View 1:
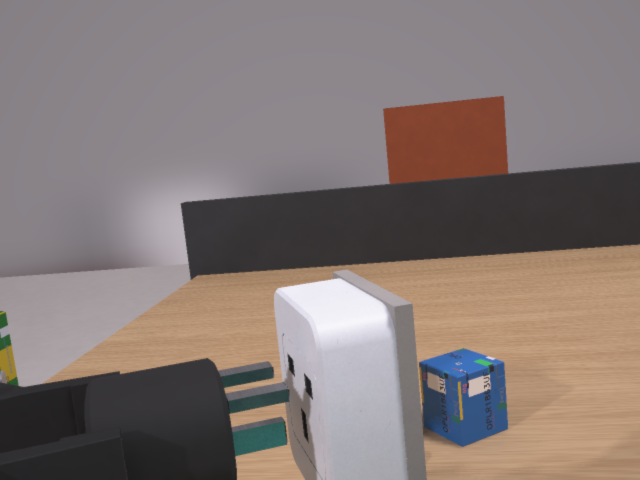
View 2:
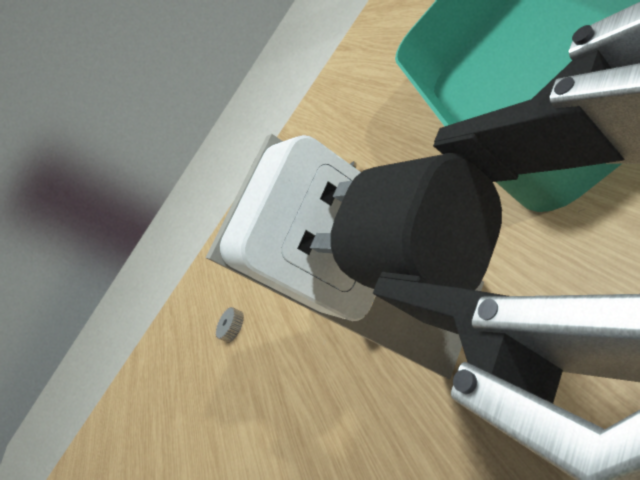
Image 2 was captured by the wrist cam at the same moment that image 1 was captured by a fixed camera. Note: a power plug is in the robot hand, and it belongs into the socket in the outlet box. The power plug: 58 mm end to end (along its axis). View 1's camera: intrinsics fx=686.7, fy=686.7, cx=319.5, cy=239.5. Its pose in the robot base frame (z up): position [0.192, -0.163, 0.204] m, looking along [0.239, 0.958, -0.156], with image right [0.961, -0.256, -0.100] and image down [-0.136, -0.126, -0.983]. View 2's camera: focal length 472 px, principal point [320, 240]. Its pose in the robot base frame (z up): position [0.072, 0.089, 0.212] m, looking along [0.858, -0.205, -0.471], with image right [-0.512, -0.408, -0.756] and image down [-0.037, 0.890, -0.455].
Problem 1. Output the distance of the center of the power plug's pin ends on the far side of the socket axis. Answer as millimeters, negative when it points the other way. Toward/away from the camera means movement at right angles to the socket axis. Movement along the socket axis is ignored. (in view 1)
-0.2
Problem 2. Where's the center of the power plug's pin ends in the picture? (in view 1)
[282, 408]
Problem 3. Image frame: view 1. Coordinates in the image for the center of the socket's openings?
[302, 403]
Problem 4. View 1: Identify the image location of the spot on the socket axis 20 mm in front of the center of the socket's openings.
[241, 416]
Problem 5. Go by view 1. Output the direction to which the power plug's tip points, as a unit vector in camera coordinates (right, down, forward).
[0.96, -0.14, 0.26]
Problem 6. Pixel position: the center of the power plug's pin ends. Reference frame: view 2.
[346, 228]
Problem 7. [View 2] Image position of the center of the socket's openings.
[336, 228]
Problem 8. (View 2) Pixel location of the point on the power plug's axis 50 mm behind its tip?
[439, 227]
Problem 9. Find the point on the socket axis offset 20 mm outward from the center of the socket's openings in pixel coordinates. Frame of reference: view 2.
[366, 228]
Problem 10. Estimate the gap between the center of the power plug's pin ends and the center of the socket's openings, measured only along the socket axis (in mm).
6.6 mm
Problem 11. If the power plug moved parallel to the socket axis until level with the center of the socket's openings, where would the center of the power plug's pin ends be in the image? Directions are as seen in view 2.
[336, 228]
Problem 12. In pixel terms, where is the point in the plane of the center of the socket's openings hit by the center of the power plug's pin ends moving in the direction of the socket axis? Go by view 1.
[302, 404]
